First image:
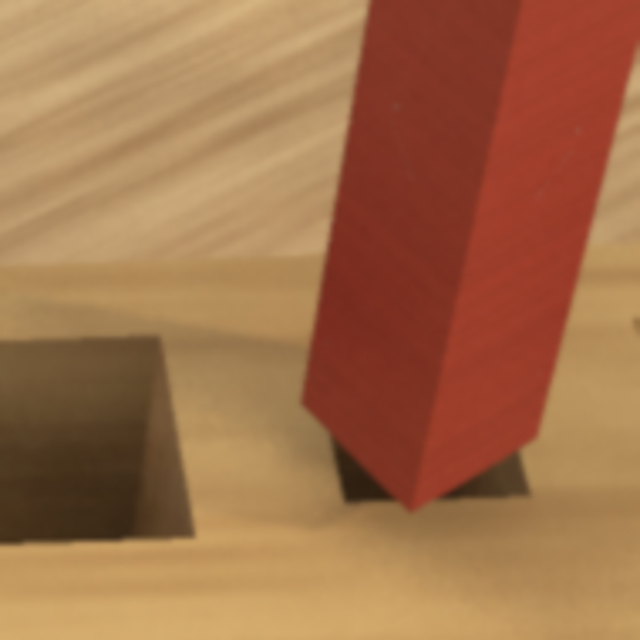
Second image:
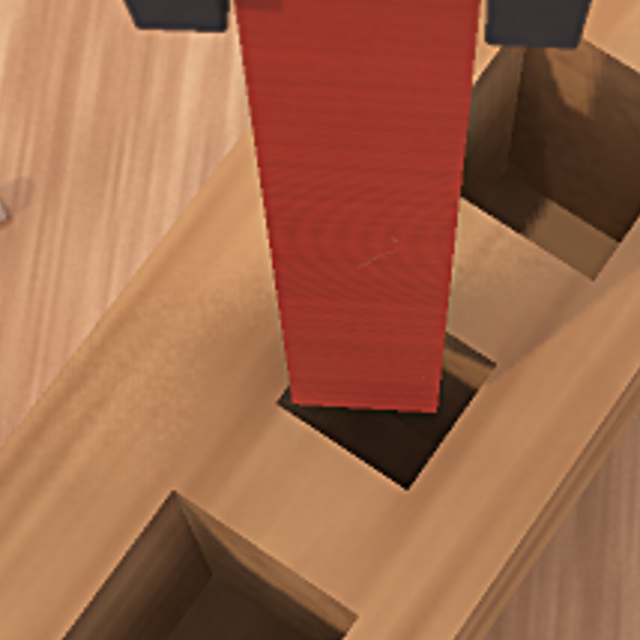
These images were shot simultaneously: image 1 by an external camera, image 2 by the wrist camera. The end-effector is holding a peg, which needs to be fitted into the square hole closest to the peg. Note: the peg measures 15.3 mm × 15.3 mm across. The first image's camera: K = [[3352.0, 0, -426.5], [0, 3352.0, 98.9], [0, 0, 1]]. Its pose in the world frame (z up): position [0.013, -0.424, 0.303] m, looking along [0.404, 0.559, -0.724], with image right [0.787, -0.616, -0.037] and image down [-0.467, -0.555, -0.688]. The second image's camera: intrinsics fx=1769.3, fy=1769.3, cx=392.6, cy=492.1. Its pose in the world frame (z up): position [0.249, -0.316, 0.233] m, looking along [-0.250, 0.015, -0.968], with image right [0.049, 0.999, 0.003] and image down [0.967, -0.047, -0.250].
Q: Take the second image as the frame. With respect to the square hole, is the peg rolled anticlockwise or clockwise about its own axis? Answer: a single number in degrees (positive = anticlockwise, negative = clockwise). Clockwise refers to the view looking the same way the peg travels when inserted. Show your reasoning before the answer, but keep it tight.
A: Across its lower end, its midline runs from [303, 338] to [434, 346]
Matched to the square hole, that would run from [315, 307] to [423, 377]
So it's rolled about 31° anticlockwise
Final answer: 31

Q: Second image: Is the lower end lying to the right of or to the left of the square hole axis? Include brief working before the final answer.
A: Lower end at [369, 342], square hole at [386, 383]
Gap along the axis ≈ 4.5 mm
Pushed straight in, it lands at [369, 356]
Its miss has a component of 16.6 px to the left
Scale that way ≈ 9.15 px/mm
Offset = 16.6 / 9.15 = 1.8 mm
Final answer: Left

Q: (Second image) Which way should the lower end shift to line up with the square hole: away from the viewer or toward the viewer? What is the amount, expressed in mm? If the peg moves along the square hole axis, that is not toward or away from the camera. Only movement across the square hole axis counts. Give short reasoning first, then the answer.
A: The second image: lower end at [369, 342], square hole at [386, 383]
The first image: lower end at [417, 425], square hole at [420, 425]
Let g be the gap along the axis, d the offset away from the second image's camera, and s the offset to the right in the second image
s ≈ -1.8 mm
In the second image it looks 4.4 mm out along the axis: 0.31 g + 0.95 d + 0.01 s = 4.4
In the first image it looks 0.0 mm out along the axis: 0.63 g - 0.64 d + 0.43 s = 0.0
Solving: g = 4.5 mm, d = 3.2 mm
Final answer: Toward, 3.2 mm
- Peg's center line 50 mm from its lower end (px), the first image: [496, 50]
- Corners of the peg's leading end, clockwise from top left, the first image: [308, 409], [423, 343], [526, 441], [410, 510]
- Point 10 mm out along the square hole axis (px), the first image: [435, 359]
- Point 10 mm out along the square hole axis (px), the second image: [386, 353]
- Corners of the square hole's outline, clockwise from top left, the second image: [366, 279], [497, 364], [407, 491], [275, 403]
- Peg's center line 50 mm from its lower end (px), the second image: [367, 126]
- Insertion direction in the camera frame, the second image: [0.00, 0.25, 0.97]
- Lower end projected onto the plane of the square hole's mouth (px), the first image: [410, 454]

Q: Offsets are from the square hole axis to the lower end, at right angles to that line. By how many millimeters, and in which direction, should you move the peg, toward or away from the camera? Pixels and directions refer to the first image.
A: 3.7 mm away from the camera

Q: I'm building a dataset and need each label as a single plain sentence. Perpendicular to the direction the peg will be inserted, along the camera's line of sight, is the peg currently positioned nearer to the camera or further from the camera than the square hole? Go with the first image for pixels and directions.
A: It is positioned nearer to the camera.

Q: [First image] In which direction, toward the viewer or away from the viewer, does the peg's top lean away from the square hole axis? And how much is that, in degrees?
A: 0°
